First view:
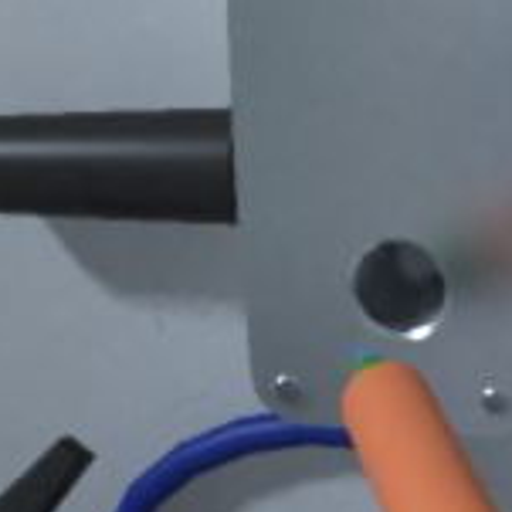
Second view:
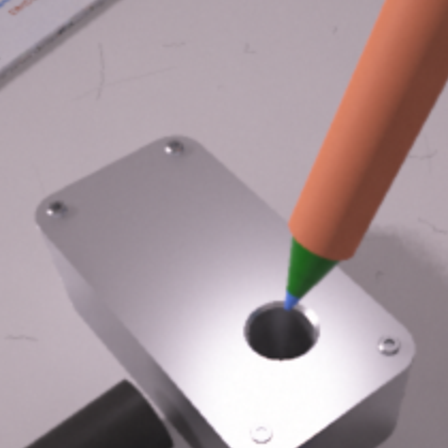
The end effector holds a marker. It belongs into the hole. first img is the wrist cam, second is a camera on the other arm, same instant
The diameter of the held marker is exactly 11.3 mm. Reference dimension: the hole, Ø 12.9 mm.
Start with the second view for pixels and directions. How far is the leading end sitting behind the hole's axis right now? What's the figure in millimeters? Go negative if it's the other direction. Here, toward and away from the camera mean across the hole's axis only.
-4.9
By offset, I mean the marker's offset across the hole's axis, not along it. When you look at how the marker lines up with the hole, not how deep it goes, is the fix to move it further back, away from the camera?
Yes
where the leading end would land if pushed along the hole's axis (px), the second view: [288, 351]
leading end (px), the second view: [287, 308]
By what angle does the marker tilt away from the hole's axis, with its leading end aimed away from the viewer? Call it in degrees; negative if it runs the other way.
-13.1
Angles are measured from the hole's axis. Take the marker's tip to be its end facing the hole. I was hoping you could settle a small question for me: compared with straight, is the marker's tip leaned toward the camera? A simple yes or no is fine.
Yes
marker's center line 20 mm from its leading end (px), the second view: [338, 204]
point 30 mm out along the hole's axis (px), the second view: [278, 201]
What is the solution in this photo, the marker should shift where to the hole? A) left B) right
A
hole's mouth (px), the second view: [281, 330]
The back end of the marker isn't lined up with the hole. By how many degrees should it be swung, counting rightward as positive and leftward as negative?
-23.0°
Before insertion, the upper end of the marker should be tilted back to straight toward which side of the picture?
Left
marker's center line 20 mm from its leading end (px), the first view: [397, 426]
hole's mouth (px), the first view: [398, 289]
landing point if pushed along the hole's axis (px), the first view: [385, 320]
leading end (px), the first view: [363, 353]
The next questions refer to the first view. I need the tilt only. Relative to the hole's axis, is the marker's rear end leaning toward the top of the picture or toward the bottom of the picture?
down
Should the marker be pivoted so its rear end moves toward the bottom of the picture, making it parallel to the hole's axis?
no
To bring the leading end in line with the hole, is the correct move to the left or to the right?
right
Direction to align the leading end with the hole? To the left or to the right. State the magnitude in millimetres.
right, 2.2 mm
